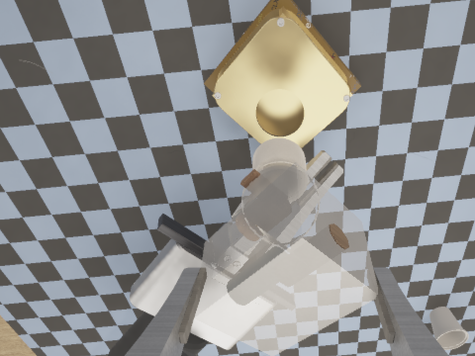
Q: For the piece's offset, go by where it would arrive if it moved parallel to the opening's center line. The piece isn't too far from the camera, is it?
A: No, it isn't.
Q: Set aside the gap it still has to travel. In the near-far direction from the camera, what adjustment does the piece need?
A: Move it farther from the camera.
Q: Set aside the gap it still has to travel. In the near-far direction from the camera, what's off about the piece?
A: It's too near the camera.
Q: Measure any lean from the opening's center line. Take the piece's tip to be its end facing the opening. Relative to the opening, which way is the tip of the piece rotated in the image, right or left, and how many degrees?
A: Left, 2.0 degrees
